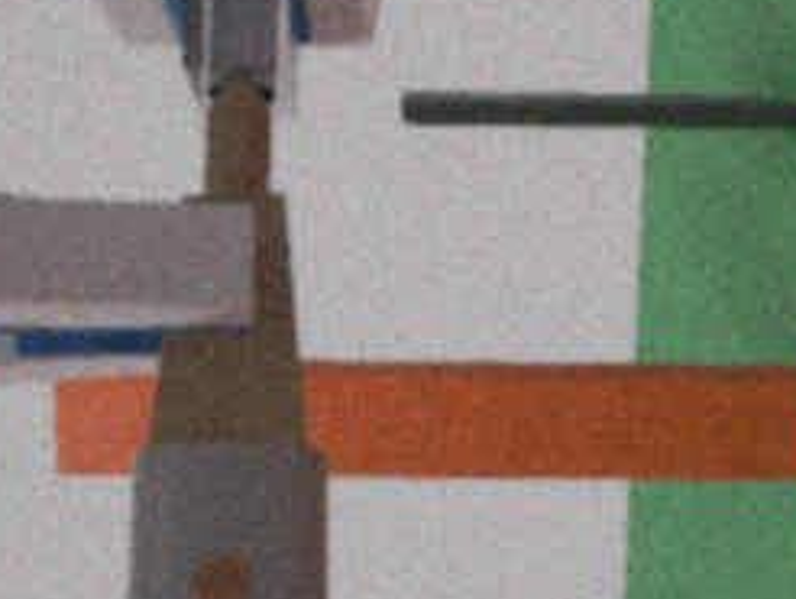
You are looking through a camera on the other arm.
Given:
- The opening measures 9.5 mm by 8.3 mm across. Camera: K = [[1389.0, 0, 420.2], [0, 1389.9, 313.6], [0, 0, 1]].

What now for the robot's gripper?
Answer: Tilt the grasped component's tail end 4 deg to the far side, pivoting on its leading end. Twist it 3 deg counterclockwise, as seen from its tail end. Move the grasped component 0.4 cm to the far side. Then slide it straight in.
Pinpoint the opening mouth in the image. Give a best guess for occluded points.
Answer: (241, 95)
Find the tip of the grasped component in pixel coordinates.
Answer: (239, 89)
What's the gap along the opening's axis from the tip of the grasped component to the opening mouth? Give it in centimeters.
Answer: 0.1 cm
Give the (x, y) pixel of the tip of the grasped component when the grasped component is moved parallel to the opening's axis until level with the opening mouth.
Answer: (240, 79)
